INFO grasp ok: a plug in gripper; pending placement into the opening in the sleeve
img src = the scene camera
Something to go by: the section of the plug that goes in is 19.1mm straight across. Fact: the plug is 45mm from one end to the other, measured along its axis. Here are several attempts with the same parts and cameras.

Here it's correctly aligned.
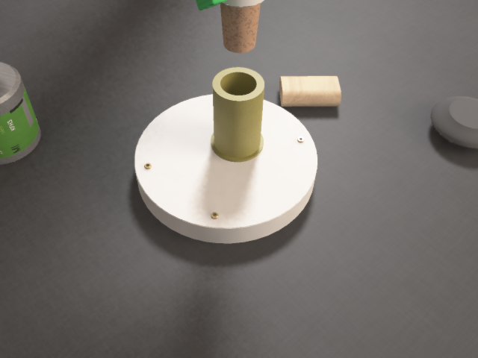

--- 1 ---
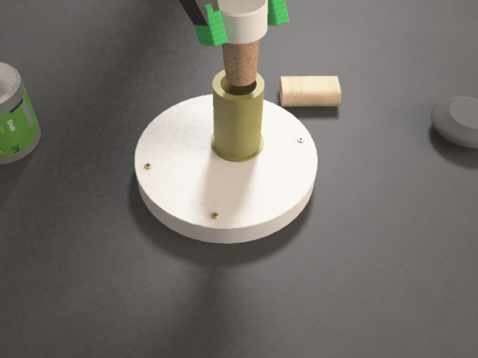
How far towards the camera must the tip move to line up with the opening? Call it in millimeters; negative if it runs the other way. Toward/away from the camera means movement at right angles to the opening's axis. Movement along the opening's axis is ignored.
-2.9
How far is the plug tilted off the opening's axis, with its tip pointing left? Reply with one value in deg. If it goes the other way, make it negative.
-2
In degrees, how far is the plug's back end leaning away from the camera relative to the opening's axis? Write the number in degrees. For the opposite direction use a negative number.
2
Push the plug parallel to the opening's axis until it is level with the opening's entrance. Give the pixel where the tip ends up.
[240, 87]
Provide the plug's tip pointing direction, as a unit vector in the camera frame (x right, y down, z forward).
[0.02, 0.68, 0.74]

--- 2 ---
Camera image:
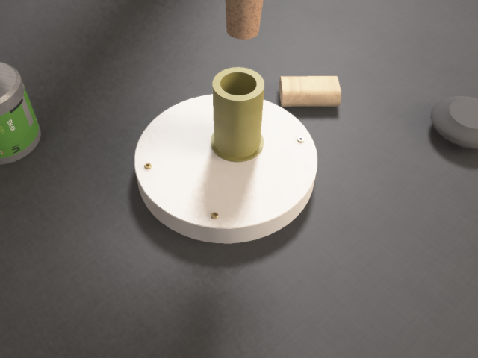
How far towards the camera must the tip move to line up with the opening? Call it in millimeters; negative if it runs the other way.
4.5
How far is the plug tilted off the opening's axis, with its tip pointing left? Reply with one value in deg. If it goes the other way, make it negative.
1
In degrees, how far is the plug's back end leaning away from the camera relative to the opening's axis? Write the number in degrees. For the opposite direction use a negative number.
4
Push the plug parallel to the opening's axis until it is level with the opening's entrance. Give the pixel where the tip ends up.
[241, 78]
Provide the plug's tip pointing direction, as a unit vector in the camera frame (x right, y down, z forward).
[-0.04, 0.71, 0.70]

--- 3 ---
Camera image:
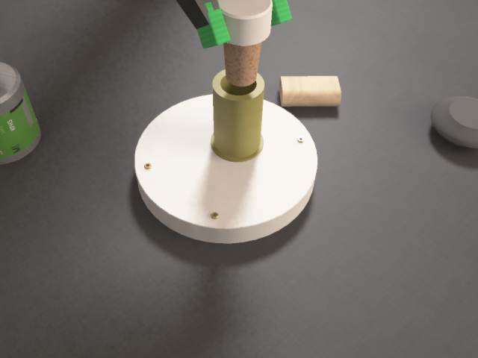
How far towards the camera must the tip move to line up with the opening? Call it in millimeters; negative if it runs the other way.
-4.5
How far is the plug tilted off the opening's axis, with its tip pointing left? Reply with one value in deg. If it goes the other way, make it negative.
0
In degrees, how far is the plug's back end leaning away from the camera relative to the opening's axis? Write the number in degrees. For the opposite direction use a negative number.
-1
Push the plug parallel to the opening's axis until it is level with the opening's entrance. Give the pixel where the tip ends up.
[240, 89]
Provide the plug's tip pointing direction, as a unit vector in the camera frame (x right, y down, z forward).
[-0.03, 0.64, 0.76]

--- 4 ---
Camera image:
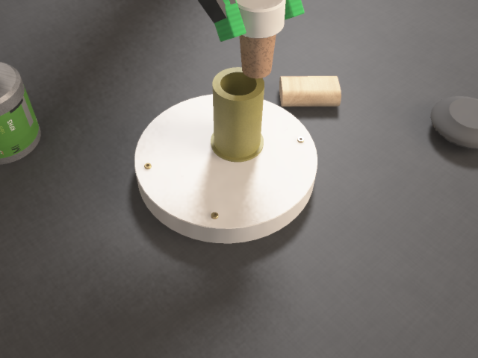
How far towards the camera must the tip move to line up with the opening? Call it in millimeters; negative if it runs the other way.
9.3
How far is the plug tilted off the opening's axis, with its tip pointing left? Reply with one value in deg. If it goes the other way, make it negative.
-1
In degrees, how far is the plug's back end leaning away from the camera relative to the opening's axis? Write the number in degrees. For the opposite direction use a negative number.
1
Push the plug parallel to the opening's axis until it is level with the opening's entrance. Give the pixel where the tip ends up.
[256, 73]
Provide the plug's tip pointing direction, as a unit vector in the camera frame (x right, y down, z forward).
[0.00, 0.66, 0.75]
